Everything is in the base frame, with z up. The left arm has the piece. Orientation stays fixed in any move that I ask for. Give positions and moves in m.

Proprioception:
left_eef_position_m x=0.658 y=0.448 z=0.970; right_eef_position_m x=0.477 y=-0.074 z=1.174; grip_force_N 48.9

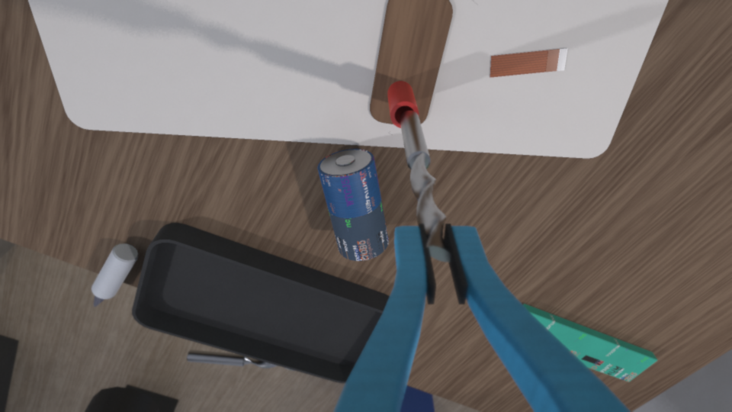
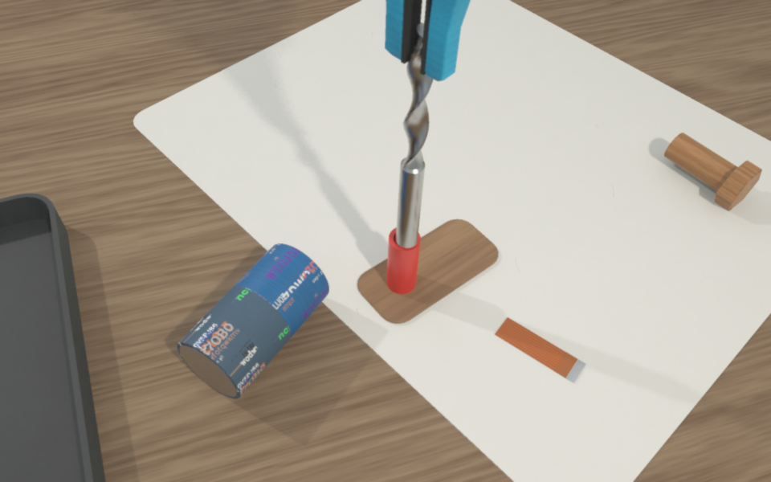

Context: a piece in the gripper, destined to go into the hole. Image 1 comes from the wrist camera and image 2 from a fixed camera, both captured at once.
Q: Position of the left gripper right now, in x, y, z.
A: x=0.658 y=0.448 z=0.970

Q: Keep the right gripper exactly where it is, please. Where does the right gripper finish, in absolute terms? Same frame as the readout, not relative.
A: x=0.477 y=-0.074 z=1.174

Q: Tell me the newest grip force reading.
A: 48.9 N

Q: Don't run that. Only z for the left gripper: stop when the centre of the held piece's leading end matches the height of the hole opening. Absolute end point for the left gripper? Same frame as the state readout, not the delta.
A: x=0.658 y=0.448 z=0.969
